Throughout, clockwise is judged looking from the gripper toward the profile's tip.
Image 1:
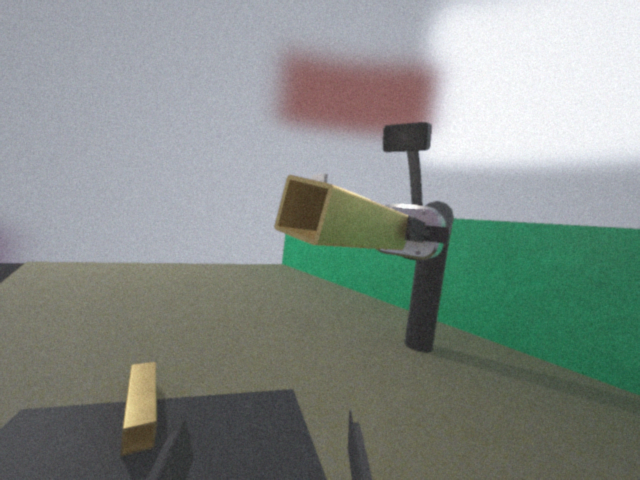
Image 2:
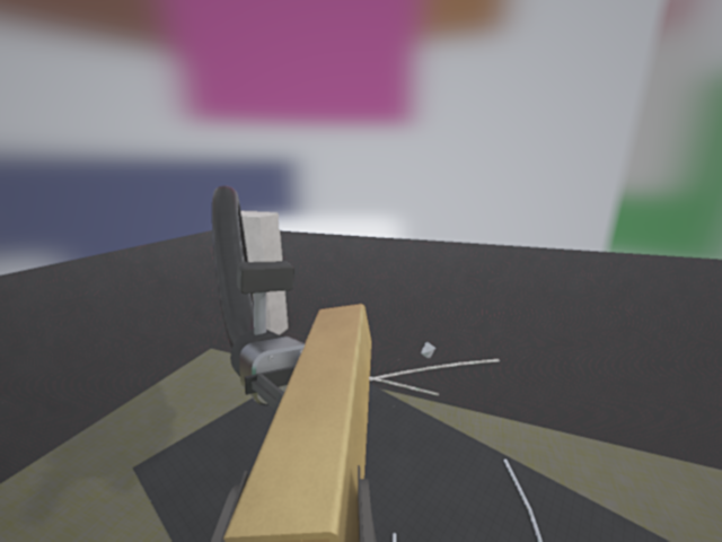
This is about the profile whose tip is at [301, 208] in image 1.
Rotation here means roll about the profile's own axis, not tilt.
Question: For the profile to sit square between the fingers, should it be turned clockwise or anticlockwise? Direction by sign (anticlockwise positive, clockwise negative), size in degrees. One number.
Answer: -10
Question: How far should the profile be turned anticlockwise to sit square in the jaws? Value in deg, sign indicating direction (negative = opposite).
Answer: -10
